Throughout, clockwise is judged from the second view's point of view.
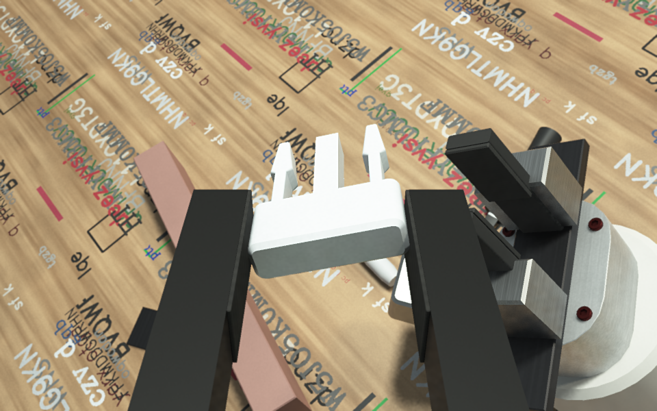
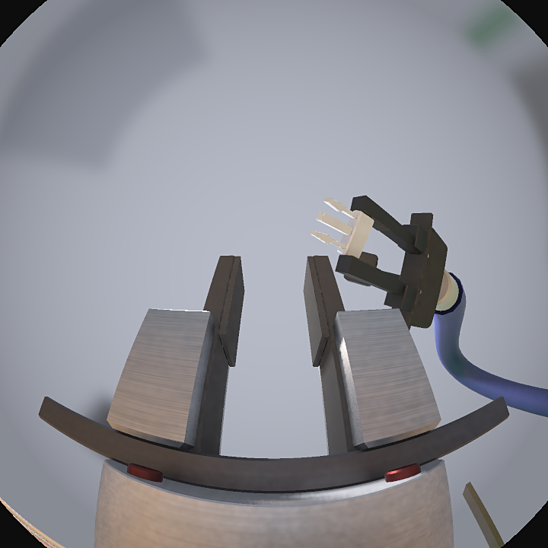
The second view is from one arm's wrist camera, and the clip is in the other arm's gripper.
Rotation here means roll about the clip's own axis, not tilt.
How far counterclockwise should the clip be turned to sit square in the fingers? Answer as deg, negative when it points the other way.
14
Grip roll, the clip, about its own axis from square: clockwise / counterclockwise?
Clockwise
